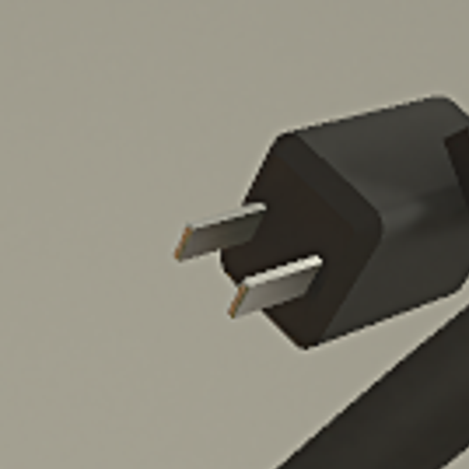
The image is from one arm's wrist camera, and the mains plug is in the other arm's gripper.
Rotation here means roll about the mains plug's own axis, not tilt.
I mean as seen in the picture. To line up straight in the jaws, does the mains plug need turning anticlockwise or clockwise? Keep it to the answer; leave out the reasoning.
clockwise

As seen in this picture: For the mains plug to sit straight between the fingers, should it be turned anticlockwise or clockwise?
clockwise
